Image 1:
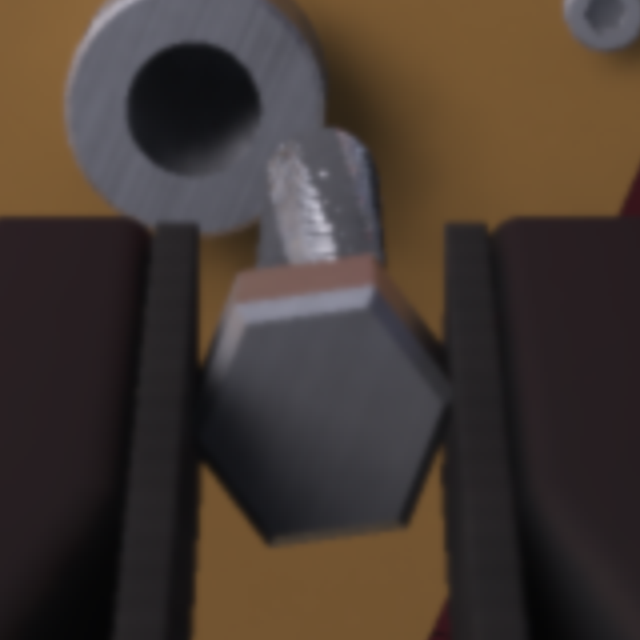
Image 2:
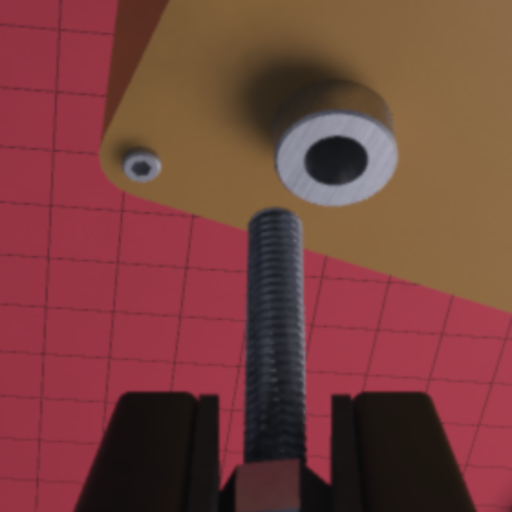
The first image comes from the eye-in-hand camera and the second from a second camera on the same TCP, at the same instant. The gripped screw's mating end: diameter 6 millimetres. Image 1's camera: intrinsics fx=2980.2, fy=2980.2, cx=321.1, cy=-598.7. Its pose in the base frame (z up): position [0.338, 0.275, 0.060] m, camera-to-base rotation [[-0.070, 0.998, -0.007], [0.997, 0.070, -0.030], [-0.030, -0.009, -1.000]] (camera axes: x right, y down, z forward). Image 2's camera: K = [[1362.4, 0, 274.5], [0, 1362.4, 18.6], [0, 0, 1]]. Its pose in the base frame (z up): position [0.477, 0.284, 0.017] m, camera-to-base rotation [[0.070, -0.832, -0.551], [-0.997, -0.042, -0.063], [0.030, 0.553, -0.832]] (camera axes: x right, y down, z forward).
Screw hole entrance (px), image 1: [193, 109]
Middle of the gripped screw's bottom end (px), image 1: [321, 182]
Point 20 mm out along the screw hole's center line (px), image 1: [163, 203]
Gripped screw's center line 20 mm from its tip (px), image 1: [321, 285]
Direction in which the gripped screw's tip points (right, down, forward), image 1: [0.00, 0.03, 1.00]
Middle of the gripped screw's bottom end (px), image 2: [275, 225]
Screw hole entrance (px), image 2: [336, 161]
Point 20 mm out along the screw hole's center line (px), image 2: [348, 283]
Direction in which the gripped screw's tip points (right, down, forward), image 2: [0.00, -0.57, 0.82]
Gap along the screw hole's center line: 11.9 mm
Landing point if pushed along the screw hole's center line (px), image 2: [272, 155]
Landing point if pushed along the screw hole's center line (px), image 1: [327, 128]
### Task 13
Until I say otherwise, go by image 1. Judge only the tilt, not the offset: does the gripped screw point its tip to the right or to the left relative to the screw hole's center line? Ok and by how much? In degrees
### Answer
1.7 degrees left
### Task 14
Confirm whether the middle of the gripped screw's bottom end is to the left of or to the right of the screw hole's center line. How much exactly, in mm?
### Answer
7.5 mm right
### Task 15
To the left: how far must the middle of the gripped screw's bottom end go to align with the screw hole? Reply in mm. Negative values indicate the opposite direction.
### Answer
+7.5
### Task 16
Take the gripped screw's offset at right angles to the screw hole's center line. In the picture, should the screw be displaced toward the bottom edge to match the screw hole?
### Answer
No
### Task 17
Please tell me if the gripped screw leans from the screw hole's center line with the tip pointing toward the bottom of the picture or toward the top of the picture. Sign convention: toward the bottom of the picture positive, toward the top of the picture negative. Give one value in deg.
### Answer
+1.3
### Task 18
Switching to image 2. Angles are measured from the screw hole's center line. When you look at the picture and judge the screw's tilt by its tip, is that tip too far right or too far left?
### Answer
The tip is too far right.
